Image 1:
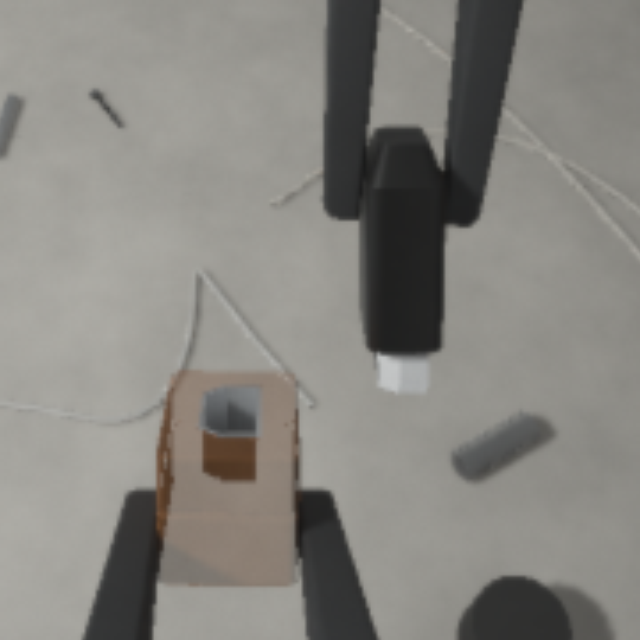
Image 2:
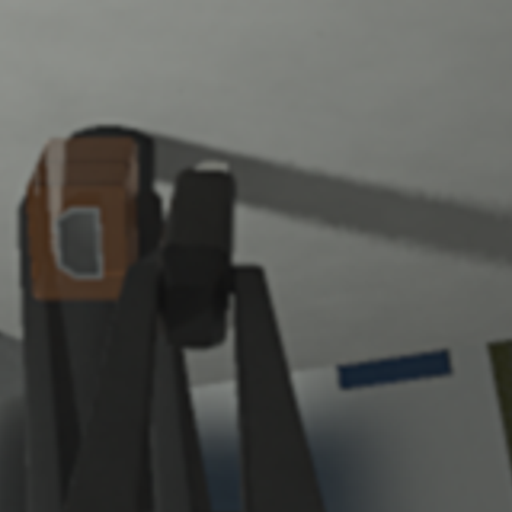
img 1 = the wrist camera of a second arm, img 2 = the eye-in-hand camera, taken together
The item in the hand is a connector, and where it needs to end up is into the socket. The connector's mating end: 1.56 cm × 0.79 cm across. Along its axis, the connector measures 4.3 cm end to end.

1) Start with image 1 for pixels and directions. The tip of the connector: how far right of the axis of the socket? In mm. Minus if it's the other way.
28.2

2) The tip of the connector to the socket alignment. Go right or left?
left

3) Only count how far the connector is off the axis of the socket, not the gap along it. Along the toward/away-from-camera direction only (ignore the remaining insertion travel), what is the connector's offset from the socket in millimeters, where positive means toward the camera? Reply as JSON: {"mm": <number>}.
{"mm": -14.7}

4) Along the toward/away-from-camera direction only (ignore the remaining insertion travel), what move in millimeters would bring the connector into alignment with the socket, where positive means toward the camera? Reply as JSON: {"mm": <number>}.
{"mm": 14.7}

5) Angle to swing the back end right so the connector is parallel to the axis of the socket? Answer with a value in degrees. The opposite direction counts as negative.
3

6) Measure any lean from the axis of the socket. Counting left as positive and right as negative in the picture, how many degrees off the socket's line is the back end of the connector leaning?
3°
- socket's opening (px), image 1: [231, 410]
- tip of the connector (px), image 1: [399, 373]
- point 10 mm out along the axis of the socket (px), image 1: [231, 354]
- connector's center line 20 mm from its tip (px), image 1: [400, 266]
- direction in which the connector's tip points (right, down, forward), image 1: [0.04, 0.95, 0.30]
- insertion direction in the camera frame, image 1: [-0.01, 0.95, 0.30]
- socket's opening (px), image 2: [78, 243]
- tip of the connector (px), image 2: [208, 193]
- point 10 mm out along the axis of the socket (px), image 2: [70, 269]
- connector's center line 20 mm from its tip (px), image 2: [200, 244]
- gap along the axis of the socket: 0.7 mm
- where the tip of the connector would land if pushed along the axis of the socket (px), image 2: [208, 192]
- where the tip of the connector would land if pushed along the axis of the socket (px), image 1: [398, 377]
